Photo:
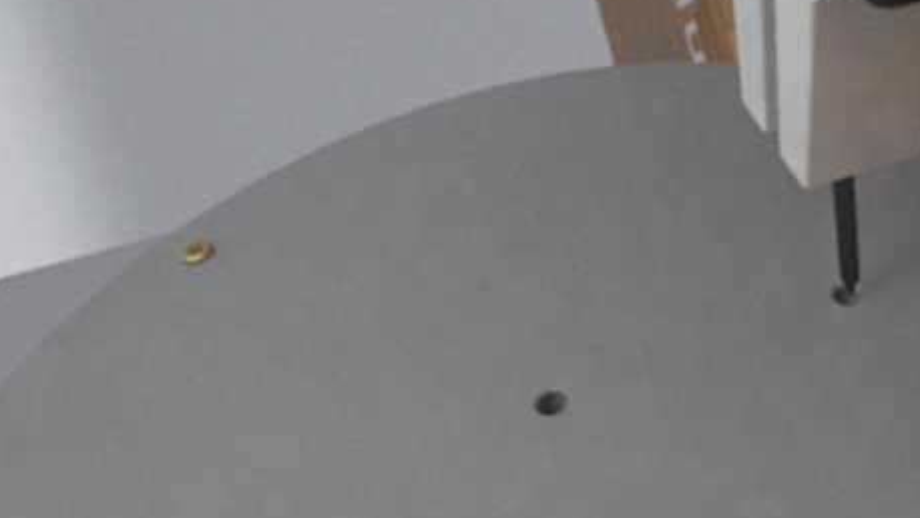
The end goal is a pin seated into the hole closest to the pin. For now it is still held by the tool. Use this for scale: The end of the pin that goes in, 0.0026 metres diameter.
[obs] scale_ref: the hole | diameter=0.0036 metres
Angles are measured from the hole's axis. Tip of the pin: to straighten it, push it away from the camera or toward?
Toward

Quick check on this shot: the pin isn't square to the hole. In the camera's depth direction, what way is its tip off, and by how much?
Away from the camera, 8.0°

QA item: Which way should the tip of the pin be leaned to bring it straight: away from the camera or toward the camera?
The tip should be leaned 8.0° toward the camera.

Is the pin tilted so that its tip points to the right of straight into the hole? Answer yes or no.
yes

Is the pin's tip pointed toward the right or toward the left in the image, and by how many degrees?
Toward the right, 2.9°

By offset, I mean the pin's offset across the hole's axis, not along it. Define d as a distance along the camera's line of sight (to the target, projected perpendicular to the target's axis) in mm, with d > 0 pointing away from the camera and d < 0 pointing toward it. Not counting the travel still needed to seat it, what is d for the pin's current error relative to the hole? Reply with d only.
-1.3
